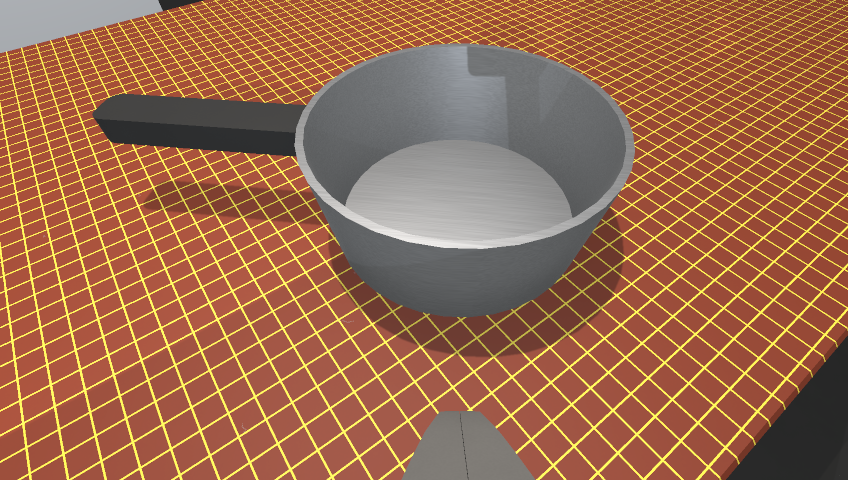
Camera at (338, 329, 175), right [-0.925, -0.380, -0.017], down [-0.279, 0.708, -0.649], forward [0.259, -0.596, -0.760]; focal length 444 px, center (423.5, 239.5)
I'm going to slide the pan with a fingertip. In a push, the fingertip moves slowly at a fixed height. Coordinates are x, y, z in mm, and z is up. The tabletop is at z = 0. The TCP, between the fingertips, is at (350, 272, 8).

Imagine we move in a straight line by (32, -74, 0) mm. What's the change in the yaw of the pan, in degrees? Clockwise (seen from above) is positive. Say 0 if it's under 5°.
0

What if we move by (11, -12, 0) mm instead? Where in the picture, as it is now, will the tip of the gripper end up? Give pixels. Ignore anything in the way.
(443, 375)

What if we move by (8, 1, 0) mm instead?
(437, 409)
